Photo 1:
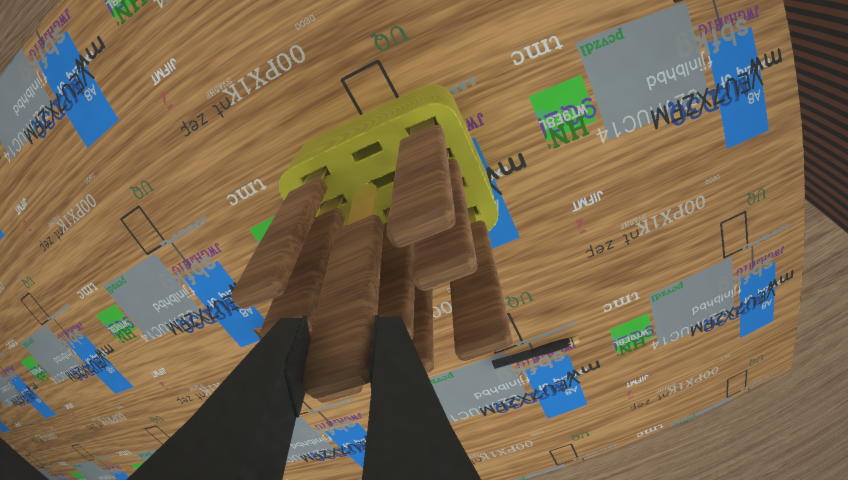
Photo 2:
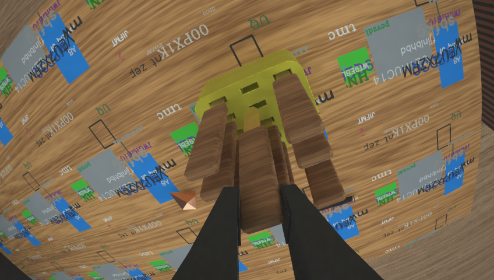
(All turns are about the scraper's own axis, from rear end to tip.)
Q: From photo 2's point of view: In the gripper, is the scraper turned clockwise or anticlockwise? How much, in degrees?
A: 24° anticlockwise
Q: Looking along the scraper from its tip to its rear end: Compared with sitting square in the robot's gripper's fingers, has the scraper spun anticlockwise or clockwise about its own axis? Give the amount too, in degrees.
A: 24° clockwise
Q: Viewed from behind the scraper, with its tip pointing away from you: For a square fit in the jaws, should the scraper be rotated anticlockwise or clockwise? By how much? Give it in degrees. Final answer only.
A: 24° clockwise
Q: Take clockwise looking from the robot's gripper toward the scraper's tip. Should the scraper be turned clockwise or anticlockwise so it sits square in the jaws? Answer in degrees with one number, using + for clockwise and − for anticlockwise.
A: 24
